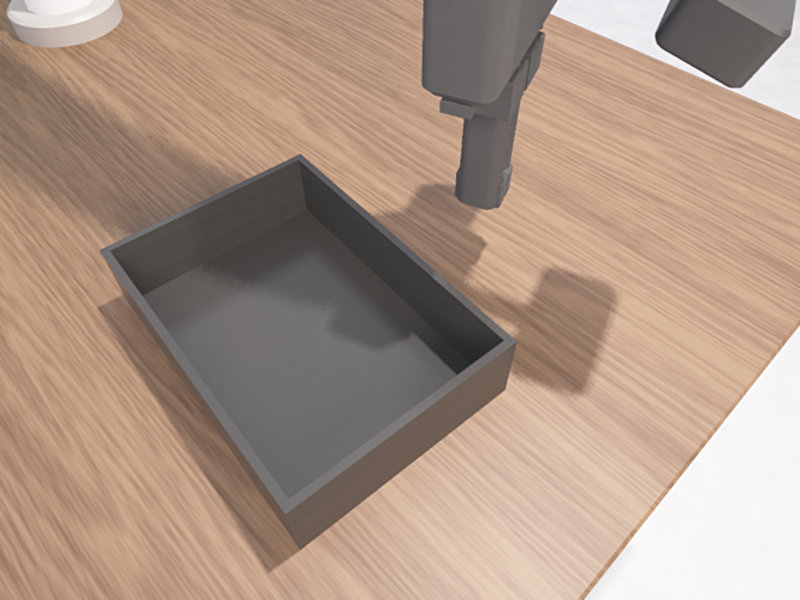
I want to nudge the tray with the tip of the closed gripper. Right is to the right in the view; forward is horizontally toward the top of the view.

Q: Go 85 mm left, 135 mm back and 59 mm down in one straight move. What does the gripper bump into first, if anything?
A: The tray
